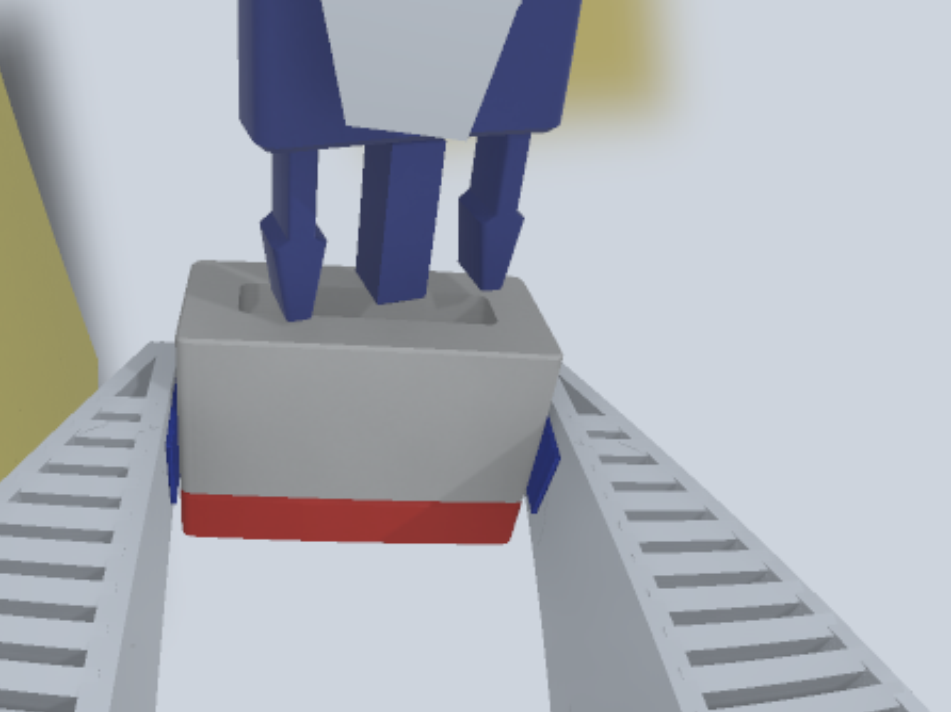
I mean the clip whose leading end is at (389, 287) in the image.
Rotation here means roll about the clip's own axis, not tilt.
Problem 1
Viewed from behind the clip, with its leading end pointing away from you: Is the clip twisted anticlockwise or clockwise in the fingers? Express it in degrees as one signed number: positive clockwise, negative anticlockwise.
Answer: -28

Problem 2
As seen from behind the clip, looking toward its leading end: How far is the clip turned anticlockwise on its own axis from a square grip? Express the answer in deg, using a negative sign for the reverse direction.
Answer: +28
